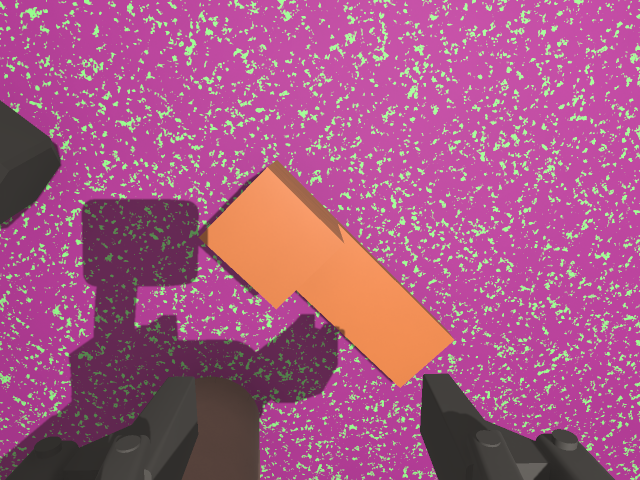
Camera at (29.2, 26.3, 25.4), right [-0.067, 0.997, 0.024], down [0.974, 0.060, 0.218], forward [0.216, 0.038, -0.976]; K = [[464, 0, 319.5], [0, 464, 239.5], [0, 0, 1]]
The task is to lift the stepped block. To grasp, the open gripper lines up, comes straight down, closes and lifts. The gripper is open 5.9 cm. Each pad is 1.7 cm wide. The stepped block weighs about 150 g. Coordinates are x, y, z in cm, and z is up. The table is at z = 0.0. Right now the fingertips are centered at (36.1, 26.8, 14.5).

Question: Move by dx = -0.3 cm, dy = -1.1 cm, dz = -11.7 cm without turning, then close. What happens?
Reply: It slips out as the fingers close.

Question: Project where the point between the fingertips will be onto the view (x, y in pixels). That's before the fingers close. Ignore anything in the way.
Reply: (287, 268)

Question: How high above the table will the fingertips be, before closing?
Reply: 2.8 cm

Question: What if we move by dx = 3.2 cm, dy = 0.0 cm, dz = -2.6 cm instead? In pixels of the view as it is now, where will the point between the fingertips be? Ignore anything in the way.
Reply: (303, 447)

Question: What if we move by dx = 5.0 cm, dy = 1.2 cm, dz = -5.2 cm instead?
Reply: (331, 446)
